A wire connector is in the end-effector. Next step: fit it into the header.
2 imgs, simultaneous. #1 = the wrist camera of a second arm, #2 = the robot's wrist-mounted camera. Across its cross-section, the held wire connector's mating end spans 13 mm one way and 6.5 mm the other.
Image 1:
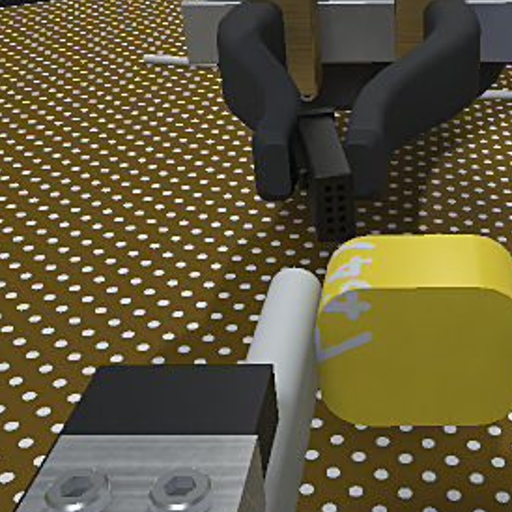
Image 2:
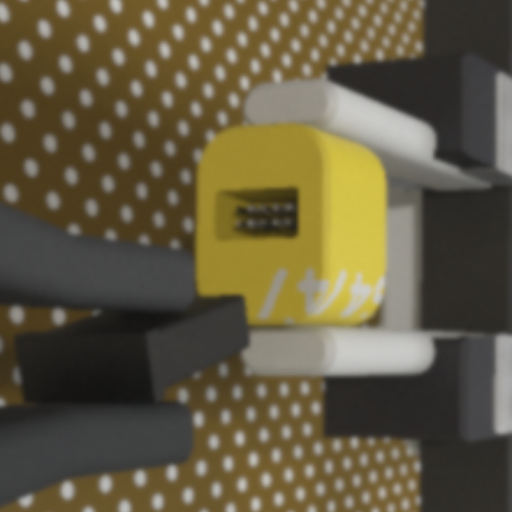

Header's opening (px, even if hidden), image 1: (430,302)
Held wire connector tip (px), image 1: (335,209)
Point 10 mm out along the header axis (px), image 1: (429,270)
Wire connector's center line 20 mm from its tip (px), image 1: (318,153)
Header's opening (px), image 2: (256,214)
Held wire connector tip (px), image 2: (197,322)
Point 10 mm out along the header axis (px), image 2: (211,204)
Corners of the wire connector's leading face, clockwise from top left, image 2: (143,296), (245,293), (252,348), (151,349)
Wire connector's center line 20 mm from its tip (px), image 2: (102,361)
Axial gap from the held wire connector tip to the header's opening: 2.04 cm
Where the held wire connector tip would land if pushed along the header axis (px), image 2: (293,326)
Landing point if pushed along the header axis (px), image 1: (323,266)
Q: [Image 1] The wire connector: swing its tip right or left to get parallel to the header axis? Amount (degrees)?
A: Left, 14.2°
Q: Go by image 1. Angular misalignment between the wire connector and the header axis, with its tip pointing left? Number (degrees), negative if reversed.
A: -14.2
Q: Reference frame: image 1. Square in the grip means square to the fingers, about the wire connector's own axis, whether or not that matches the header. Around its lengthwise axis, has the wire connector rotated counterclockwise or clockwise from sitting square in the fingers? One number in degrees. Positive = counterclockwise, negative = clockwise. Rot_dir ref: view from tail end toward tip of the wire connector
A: 1.0
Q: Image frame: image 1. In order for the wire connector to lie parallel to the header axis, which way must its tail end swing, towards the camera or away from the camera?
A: Away
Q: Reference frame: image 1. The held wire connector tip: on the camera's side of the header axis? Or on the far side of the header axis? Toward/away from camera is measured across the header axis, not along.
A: Camera's side
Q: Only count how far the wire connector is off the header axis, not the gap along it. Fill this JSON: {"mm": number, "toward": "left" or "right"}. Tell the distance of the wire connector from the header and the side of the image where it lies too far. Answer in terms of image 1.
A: {"mm": 16.0, "toward": "left"}
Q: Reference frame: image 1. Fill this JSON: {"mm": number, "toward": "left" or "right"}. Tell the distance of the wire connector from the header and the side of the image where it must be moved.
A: {"mm": 16.0, "toward": "right"}
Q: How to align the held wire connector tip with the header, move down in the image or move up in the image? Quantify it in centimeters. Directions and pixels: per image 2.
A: Up, 1.45 cm
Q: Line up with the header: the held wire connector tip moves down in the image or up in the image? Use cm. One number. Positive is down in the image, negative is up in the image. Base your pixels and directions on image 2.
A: -1.45
